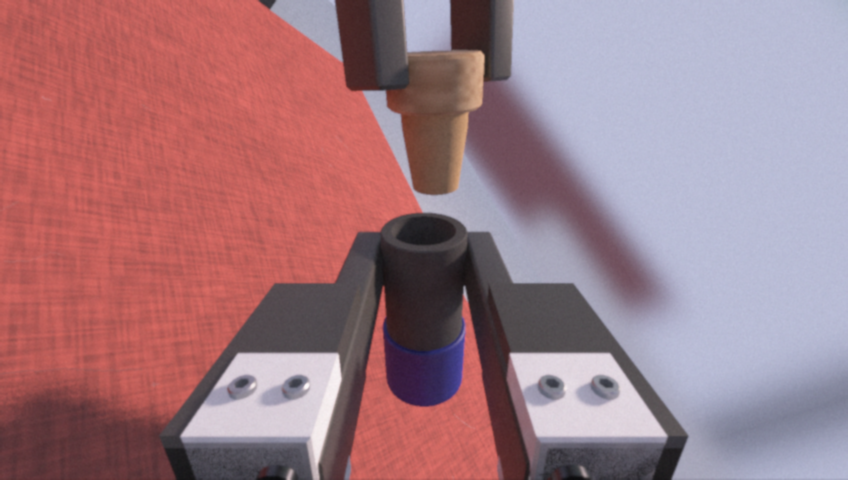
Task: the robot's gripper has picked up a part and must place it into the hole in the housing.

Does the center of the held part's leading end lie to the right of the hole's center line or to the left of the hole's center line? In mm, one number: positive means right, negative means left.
3.7

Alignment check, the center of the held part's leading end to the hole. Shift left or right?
left

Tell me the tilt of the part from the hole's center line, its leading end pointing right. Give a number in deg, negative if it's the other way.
2

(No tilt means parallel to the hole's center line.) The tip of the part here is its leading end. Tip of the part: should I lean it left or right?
Left.

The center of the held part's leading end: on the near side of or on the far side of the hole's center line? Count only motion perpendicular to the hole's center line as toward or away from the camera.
far side

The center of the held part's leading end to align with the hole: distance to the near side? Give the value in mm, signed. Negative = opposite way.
8.9
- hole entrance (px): [423, 229]
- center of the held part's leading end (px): [435, 186]
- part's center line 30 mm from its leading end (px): [433, 89]
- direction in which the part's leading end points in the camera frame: [0.03, 0.87, 0.49]
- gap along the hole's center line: 11.6 mm
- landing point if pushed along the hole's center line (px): [435, 218]
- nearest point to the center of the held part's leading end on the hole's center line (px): [423, 196]
